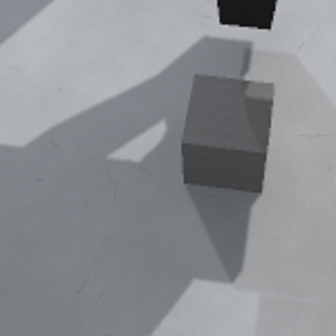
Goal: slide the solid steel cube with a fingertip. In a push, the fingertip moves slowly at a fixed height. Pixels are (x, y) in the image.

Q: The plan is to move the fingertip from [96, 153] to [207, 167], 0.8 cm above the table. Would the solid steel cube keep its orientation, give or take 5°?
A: No.
